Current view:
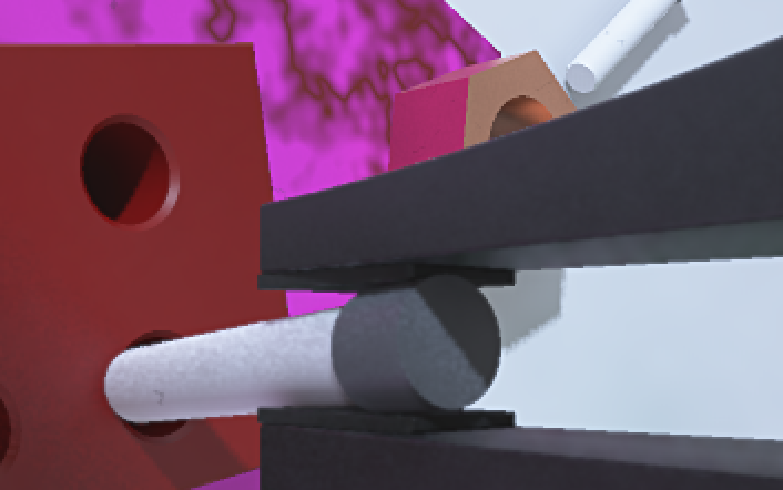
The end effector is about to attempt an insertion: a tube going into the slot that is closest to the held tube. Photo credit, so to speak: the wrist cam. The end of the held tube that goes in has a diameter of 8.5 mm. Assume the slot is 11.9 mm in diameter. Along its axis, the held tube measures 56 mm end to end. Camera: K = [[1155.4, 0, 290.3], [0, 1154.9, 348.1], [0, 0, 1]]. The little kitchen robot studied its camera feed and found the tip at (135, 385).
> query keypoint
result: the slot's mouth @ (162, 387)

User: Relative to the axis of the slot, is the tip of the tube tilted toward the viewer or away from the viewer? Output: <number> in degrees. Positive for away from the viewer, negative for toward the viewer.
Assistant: 8

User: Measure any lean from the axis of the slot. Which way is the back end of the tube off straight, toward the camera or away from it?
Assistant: Toward the camera, by 8°.

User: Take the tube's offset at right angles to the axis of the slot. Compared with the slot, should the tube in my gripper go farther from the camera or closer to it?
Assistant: It should go farther from the camera.

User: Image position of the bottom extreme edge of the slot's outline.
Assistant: (159, 437)

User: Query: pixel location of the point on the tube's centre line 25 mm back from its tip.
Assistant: (245, 370)

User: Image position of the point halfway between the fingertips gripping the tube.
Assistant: (309, 348)

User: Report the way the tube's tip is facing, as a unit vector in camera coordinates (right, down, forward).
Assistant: [-0.54, 0.09, 0.84]

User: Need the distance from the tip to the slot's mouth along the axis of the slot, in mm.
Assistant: 1 mm

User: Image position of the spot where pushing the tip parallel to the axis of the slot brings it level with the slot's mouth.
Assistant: (132, 385)
